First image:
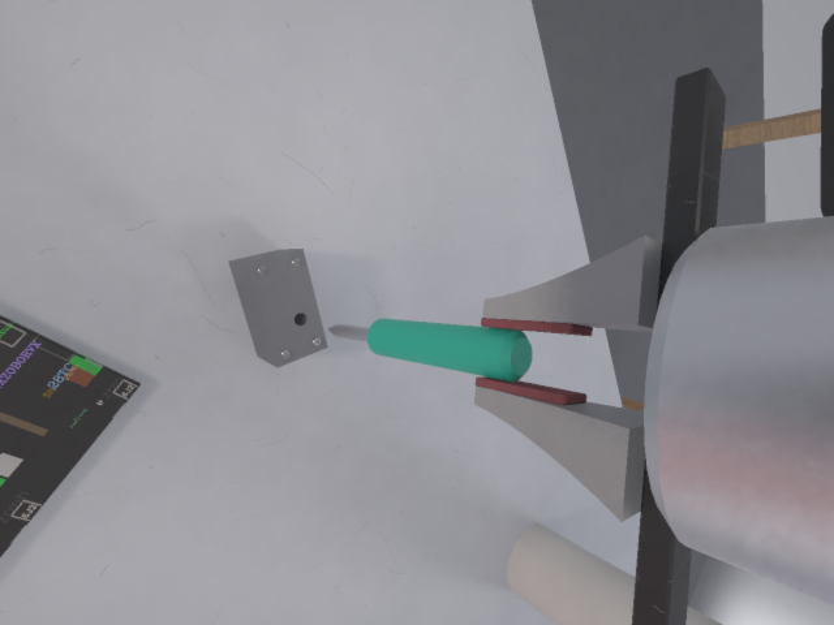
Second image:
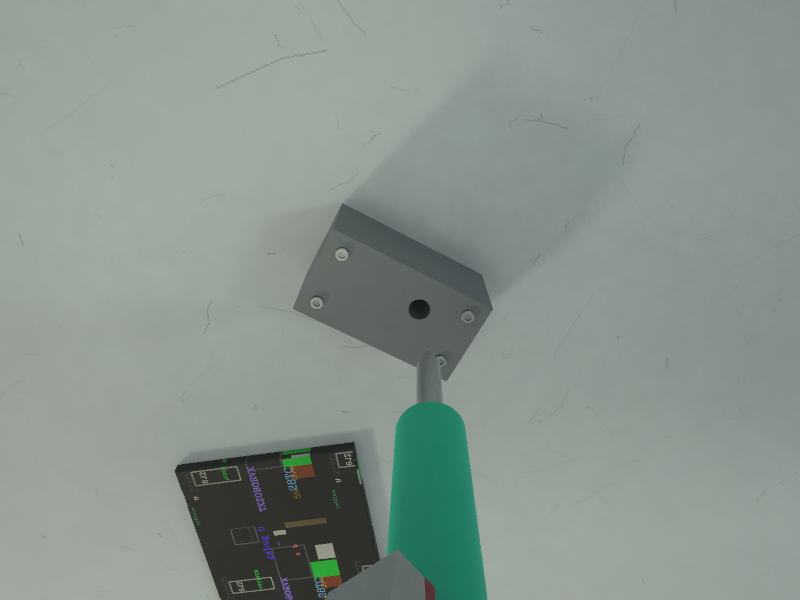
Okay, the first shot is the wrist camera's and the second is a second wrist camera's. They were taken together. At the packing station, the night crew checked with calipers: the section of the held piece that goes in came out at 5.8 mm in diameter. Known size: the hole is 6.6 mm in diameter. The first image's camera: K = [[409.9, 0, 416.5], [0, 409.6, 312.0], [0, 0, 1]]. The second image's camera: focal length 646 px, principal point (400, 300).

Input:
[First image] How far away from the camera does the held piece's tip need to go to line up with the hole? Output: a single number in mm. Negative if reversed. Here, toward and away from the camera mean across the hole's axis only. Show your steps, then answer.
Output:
The first image: tip at (328, 329), hole at (300, 319)
The second image: tip at (428, 352), hole at (419, 309)
Let g be the gap along the axis, d the offset away from the first image's camera, and s the offset downward in the first image
s ≈ 0.7 mm
In the first image it looks 12.9 mm out along the axis: 0.42 g + 0.91 d = 12.9
In the second image it looks 11.2 mm out along the axis: 0.4 g - 0.38 d + 0.83 s = 11.2
Solving: g = 27.8 mm, d = 1.3 mm
So: -1.3
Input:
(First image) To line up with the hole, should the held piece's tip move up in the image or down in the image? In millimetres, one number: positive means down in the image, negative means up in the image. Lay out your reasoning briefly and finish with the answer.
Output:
Tip at (328, 329), hole at (300, 319)
Gap along the axis ≈ 27.7 mm
Pushed straight in, it lands at (302, 321)
Its miss has a component of 1.5 px down in the image
Scale that way ≈ 2.01 px/mm
Offset = 1.5 / 2.01 = 0.7 mm
So: -0.7
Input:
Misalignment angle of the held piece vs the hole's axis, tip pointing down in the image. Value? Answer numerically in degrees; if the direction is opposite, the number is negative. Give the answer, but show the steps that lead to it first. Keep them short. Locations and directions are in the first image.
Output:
Tip at (328, 329)
50 mm back along its center line: (398, 339)
If it were straight, that would be at (394, 348)
The difference has a component of 10.4 px up in the image
At about 2.81 px/mm, that's 10.4 / 2.81 = 3.7 mm
Its back end leans asin(3.7 / 50) = 4° that way, so its tip points down in the image
So: 4
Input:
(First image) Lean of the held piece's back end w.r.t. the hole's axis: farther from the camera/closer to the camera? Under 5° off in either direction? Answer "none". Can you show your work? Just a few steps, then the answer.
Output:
If it were straight, the held piece would be seen about 29° from end-on
It's seen about 30° from end-on
Its back end leans 30 - 29 = 1° farther from the camera, so its tip points closer to the camera
So: none
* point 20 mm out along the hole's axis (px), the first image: (318, 324)
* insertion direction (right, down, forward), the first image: [-0.63, -0.11, 0.77]
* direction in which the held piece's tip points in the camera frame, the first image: [-0.66, -0.04, 0.75]
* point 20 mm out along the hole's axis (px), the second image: (421, 339)
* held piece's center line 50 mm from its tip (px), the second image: (431, 459)
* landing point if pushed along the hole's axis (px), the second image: (424, 309)
